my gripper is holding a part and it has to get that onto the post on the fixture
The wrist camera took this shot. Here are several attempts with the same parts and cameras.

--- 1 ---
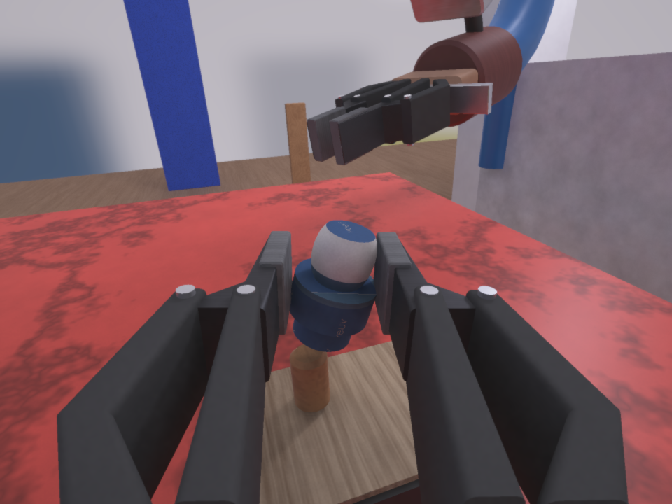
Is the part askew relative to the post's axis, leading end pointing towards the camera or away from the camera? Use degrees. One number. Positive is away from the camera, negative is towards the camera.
+3
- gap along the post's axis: 10.4 mm

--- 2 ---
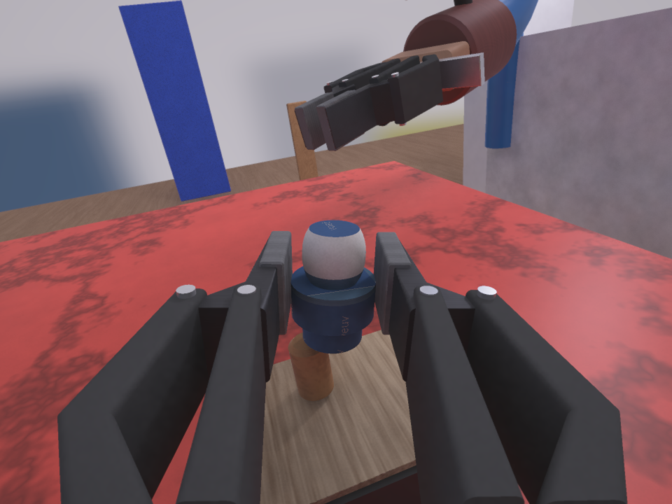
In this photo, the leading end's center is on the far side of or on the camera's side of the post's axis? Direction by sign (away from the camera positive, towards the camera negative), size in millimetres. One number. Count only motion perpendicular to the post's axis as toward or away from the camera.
-2.7
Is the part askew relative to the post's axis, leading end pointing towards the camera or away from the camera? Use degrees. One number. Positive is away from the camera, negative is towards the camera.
-1
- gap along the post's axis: 2.0 mm

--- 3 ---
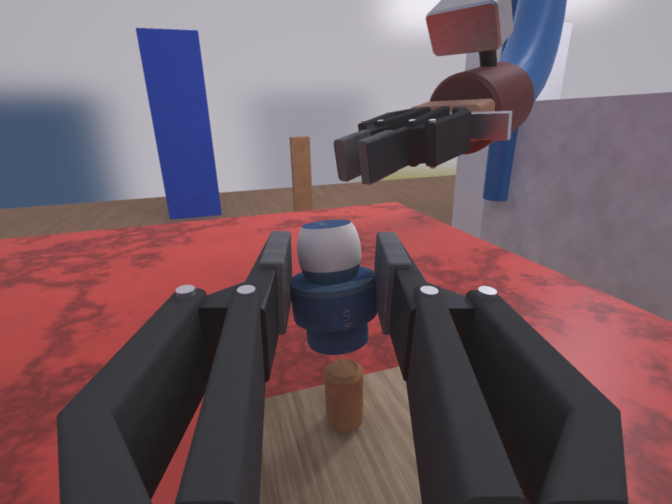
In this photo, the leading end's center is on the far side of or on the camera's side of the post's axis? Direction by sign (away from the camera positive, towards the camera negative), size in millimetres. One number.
-0.4
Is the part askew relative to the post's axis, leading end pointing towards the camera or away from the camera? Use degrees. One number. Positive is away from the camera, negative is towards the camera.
-6
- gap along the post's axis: 13.6 mm

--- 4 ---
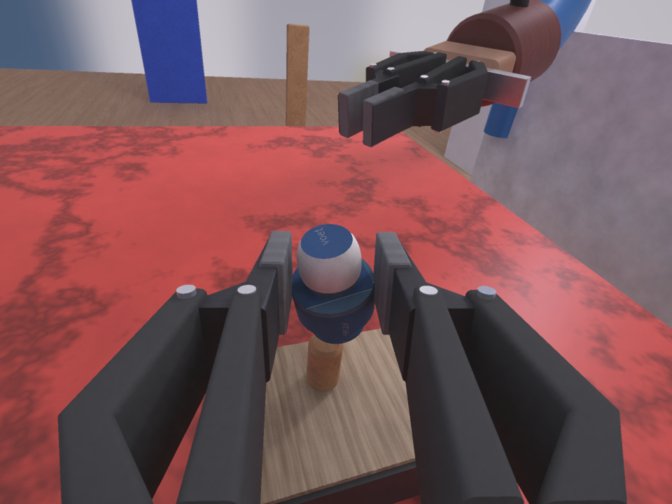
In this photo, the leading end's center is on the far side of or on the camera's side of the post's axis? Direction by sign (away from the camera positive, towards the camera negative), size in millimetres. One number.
+0.5
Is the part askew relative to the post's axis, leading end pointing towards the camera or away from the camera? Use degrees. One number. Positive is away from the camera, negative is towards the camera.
+9
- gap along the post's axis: 13.7 mm
